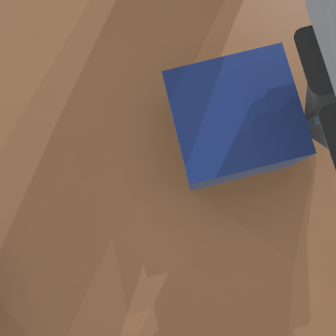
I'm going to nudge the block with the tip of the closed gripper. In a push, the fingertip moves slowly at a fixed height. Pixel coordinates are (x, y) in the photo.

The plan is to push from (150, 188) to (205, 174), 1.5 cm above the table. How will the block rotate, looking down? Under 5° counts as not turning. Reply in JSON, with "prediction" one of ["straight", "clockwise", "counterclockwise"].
{"prediction": "counterclockwise"}
